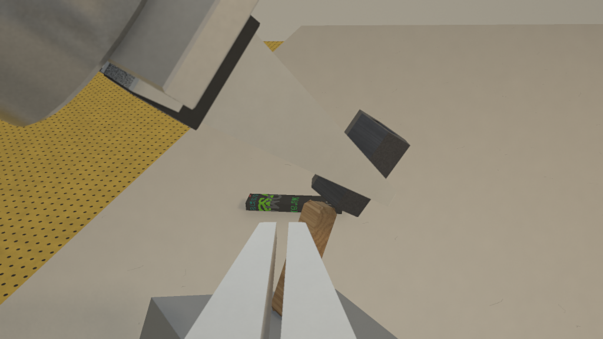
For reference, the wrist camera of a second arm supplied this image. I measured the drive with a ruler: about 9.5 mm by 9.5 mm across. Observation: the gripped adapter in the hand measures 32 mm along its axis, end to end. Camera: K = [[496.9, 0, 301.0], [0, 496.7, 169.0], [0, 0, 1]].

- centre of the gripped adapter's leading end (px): (334, 198)
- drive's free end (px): (322, 204)
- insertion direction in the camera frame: [-0.31, 0.94, 0.17]
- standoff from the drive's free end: 3.5 mm
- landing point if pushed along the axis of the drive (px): (330, 206)
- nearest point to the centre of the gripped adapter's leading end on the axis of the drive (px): (325, 195)

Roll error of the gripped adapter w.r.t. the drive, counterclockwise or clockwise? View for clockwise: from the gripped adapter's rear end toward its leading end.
counterclockwise

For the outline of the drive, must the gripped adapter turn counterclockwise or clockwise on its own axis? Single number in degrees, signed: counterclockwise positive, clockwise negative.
-21

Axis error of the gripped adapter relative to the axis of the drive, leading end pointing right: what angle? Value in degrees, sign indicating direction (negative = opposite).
-16

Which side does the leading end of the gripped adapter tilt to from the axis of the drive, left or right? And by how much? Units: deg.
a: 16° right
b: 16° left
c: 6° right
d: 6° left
b

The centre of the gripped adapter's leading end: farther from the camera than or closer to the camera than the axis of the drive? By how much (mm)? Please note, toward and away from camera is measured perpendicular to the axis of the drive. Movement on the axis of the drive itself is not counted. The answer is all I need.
0.8 mm farther

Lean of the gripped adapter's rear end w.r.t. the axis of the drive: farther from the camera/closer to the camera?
closer

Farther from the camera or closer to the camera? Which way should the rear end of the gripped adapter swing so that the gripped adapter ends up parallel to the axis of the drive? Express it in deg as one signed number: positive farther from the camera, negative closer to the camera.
2

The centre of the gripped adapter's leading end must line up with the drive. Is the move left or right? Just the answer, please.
left

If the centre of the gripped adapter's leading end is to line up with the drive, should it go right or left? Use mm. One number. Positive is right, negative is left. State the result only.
-3.3
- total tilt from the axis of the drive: 16°
